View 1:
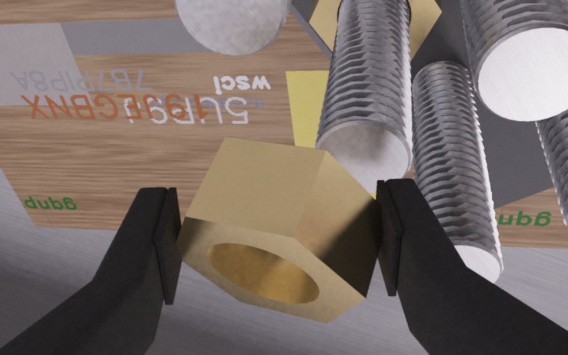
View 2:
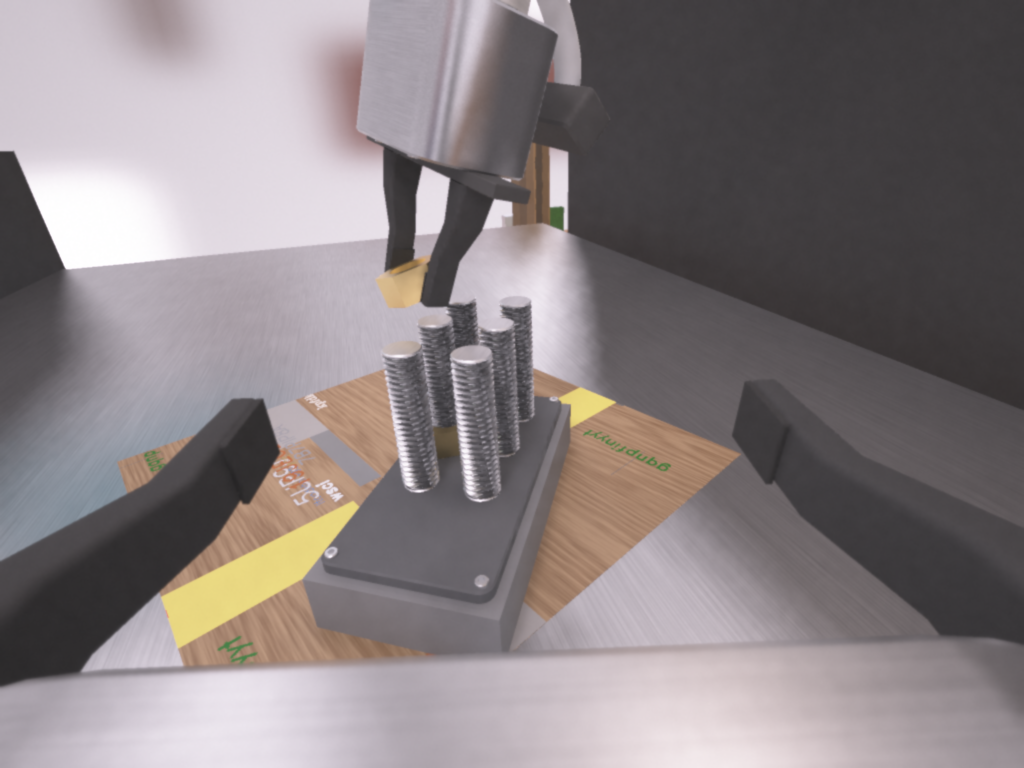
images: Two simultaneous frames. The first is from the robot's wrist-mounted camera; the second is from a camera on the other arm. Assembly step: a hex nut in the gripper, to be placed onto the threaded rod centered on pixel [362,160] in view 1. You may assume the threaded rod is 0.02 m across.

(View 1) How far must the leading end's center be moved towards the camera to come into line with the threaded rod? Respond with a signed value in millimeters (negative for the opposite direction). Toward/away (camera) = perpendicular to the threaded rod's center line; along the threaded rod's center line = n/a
1.6
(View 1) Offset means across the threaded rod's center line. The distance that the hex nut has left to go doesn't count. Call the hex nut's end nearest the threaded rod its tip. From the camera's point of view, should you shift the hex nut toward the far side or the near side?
The near side
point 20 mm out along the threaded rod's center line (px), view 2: [430, 283]
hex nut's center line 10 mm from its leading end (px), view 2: [412, 278]
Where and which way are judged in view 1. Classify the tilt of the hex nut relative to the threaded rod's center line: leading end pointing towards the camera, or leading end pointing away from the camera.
towards
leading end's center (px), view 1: [293, 196]
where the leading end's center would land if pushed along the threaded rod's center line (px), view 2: [422, 314]
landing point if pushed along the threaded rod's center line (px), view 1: [301, 158]
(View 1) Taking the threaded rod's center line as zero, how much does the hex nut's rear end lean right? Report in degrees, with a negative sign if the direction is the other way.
-10
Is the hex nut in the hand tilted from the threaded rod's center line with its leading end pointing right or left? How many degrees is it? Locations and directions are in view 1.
10° right
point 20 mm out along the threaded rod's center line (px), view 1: [355, 234]
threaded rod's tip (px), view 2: [434, 319]
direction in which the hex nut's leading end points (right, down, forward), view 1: [0.33, -0.79, 0.52]
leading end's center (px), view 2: [420, 295]
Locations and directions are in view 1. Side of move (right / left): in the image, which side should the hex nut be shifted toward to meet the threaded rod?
Right
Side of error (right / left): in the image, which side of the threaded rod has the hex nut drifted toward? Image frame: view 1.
Left
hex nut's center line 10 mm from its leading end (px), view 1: [275, 241]
